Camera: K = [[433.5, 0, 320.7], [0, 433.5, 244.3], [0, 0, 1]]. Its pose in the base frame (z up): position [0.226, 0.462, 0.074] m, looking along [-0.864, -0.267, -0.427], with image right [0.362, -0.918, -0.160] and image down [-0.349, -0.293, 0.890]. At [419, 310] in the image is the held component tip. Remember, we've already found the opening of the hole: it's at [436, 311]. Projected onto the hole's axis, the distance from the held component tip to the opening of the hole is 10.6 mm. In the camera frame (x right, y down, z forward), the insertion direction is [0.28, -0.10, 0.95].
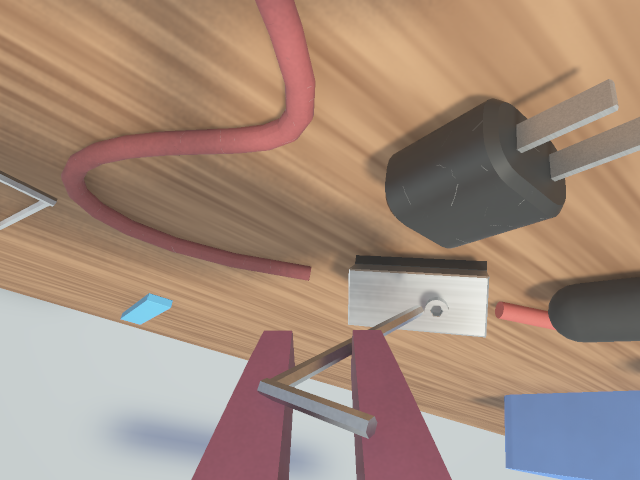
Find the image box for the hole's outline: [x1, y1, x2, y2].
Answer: [430, 305, 442, 316]
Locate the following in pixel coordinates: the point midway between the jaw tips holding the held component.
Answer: [322, 349]
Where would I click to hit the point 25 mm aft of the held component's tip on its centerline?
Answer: [379, 331]
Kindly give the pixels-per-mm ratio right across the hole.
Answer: 3.0
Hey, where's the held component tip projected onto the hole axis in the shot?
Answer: [435, 319]
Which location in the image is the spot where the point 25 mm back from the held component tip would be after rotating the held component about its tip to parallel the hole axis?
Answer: [413, 333]
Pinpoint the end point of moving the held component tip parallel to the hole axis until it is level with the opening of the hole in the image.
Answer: [421, 302]
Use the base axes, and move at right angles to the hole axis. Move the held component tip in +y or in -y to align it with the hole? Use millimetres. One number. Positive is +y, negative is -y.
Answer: -5.2
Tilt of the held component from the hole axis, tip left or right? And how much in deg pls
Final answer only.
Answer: 21.9° right
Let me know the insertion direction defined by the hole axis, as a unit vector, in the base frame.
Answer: [-0.69, -0.48, -0.54]
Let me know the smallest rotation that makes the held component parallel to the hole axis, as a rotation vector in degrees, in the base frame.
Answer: [9, 9, -18]
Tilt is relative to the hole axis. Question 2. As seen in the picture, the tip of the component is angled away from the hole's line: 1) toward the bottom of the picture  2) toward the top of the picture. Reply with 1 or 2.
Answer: 2
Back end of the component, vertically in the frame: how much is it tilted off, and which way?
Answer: 1.8°, down
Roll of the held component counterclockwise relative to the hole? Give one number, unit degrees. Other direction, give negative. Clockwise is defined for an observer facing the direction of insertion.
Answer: 1.0
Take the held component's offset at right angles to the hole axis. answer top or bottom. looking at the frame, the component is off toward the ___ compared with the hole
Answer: top
